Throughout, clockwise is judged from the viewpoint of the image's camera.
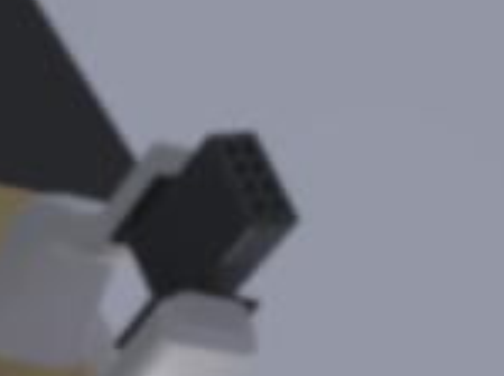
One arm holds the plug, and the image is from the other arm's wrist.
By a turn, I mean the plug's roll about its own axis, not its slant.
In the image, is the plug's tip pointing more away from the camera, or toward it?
Toward
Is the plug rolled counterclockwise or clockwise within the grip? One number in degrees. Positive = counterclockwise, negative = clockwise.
+20.8
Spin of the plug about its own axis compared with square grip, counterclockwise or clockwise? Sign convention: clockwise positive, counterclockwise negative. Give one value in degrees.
-20.8
